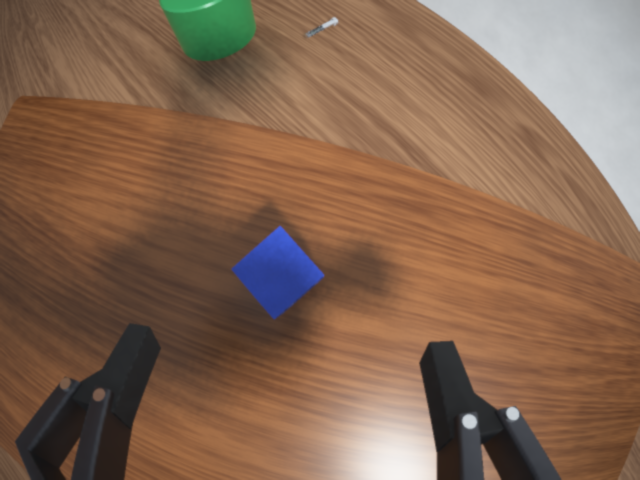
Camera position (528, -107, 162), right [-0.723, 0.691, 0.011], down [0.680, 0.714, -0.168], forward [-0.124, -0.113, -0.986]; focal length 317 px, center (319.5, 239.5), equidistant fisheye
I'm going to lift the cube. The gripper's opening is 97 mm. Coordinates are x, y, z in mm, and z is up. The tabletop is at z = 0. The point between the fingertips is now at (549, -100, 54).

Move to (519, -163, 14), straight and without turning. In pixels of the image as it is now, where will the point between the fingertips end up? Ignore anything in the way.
(250, 197)

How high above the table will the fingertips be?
14 mm

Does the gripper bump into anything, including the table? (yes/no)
no
